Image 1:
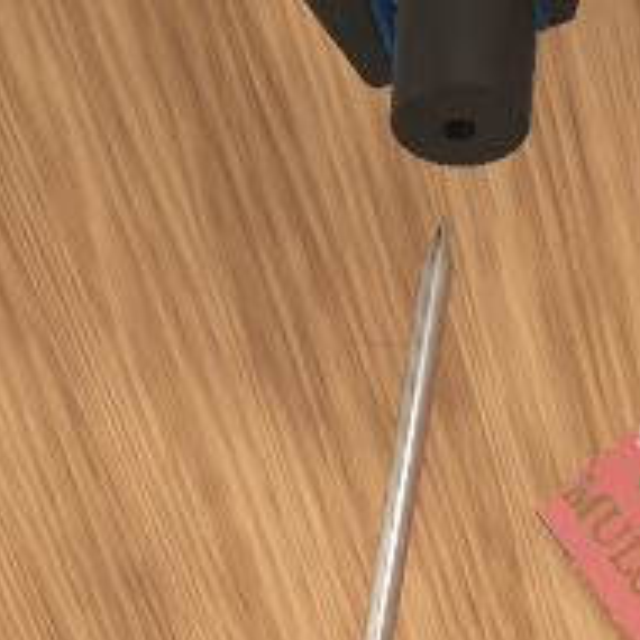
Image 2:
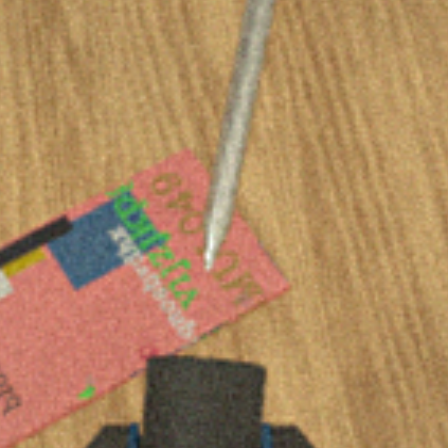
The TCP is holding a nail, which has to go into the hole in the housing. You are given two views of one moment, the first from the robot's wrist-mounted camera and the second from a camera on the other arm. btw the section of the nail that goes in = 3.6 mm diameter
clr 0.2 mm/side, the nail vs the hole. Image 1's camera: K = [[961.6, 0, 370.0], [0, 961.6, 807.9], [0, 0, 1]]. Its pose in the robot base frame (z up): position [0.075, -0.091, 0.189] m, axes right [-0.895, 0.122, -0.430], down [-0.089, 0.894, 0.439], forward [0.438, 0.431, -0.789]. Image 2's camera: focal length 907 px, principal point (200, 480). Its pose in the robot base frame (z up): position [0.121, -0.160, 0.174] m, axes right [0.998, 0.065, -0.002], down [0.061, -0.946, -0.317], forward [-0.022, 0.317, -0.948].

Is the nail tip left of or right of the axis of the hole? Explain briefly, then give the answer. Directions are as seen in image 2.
Tip at (207, 269), hole at (207, 361)
Gap along the axis ≈ 10.5 mm
Pushed straight in, it lands at (200, 358)
Its miss has a component of 7.3 px left
Scale that way ≈ 8.14 px/mm
Offset = 7.3 / 8.14 = 0.9 mm
Answer: Left

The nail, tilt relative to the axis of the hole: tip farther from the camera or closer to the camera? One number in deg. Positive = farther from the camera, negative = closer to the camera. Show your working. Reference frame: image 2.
Tip at (207, 269)
30 mm back along its center line: (257, 18)
If it were straight, that would be at (229, 12)
The difference has a component of 2.3 px farther from the camera
At about 3.83 px/mm, that's 2.3 / 3.83 = 0.6 mm
Its back end leans asin(0.6 / 30) = 1° that way, so its tip points closer to the camera
Answer: -1

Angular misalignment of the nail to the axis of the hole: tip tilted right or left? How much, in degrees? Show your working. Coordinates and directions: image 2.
Tip at (207, 269)
30 mm back along its center line: (257, 18)
If it were straight, that would be at (229, 12)
The difference has a component of 29.0 px right
At about 8.44 px/mm, that's 29.0 / 8.44 = 3.4 mm
Its back end leans asin(3.4 / 30) = 7° that way, so its tip points left
Answer: Left, 7°

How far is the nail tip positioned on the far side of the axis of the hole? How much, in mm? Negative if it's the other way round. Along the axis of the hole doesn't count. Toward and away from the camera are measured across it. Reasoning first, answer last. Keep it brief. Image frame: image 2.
Image 2: tip at (207, 269), hole at (207, 361)
Image 1: tip at (445, 217), hole at (459, 130)
Let g be the gap along the axis, d the offset away from image 2's camera, and s the offset to the right in image 2
s ≈ -0.9 mm
In image 2 it looks 10.8 mm out along the axis: 1.0 g - 0.07 d = 10.8
In image 1 it looks 7.5 mm out along the axis: 0.88 g + 0.43 d + 0.2 s = 7.5
Solving: g = 10.5 mm, d = -3.7 mm
Answer: -3.7
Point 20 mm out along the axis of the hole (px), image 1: (444, 325)
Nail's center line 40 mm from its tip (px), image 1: (383, 600)
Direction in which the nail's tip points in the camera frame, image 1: [0.16, -0.97, -0.19]
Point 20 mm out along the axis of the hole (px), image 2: (220, 197)
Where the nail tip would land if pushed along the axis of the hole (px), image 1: (453, 109)

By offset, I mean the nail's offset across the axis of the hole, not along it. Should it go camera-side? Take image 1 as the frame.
No.
